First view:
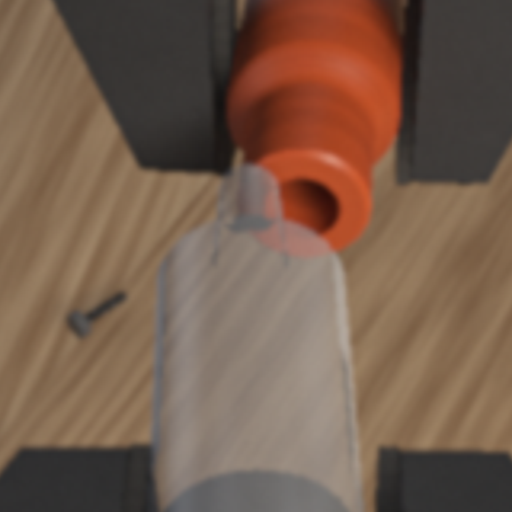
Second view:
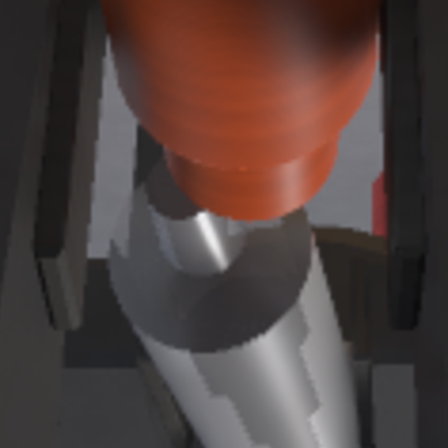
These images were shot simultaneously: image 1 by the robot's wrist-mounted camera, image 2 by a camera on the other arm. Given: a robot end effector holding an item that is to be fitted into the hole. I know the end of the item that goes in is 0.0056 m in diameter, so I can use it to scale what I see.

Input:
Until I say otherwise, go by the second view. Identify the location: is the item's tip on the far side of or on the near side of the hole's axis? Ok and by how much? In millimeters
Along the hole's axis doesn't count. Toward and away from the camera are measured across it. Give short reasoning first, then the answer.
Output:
The second view: tip at (182, 185), hole at (251, 140)
The first view: tip at (248, 188), hole at (303, 208)
Let g be the gap along the axis, d the offset away from the second view's camera, and s the offset to the right in the second view
s ≈ -4.5 mm
In the second view it looks 2.4 mm out along the axis: 0.41 g - 0.91 d - 0.04 s = 2.4
In the first view it looks -1.1 mm out along the axis: 0.62 g + 0.78 d + 0.04 s = -1.1
Solving: g = 1.0 mm, d = -2.0 mm
Final answer: 2.0 mm to the near side

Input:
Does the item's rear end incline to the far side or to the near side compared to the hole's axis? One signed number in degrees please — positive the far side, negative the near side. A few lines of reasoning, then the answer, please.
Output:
Tip at (182, 185)
50 mm back along its center line: (277, 407)
If it were straight, that would be at (217, 420)
The difference has a component of 4.0 px to the far side
At about 11.99 px/mm, that's 4.0 / 11.99 = 0.3 mm
Its rear end leans asin(0.3 / 50) = 0° that way
Final answer: 0

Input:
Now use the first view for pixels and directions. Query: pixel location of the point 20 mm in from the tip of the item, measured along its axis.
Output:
(252, 371)

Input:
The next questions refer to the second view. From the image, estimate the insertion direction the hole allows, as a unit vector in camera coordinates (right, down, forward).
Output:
[0.00, -0.57, -0.82]

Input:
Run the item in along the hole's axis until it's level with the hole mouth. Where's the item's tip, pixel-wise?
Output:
(181, 178)

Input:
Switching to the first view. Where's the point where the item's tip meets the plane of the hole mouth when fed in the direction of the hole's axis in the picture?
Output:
(249, 180)
